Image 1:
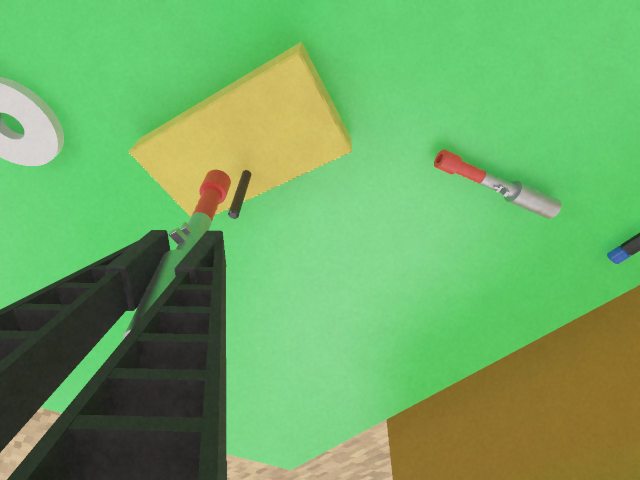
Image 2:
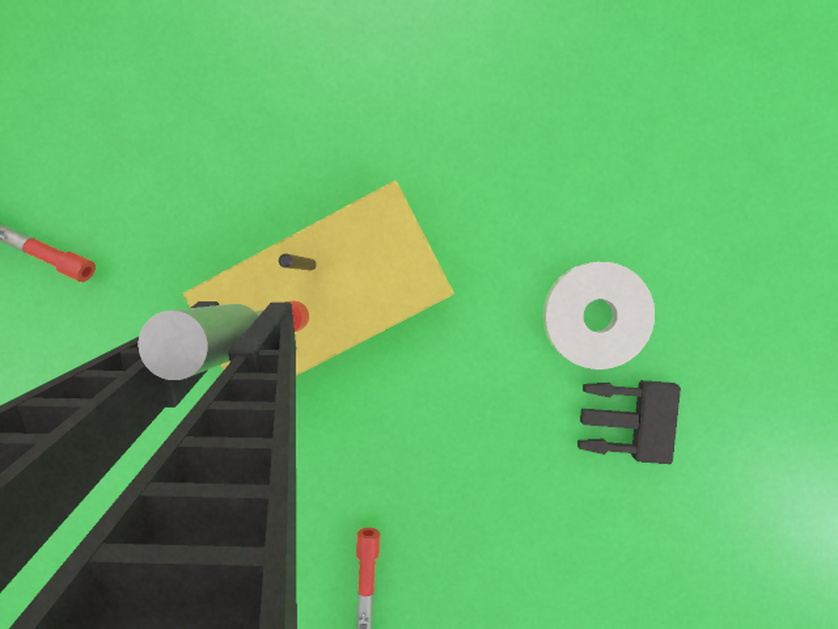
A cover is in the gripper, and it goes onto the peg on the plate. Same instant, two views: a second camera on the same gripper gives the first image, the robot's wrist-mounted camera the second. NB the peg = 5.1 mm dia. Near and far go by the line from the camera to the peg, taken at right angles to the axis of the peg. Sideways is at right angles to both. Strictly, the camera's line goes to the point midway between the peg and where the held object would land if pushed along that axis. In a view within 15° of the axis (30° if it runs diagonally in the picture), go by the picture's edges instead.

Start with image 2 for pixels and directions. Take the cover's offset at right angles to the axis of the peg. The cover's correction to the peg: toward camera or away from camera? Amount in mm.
Away from camera, 2 mm.

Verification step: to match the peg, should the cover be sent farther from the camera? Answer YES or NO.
YES

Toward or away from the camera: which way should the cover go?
Away from the camera

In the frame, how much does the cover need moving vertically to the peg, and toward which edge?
20 mm, toward the top edge
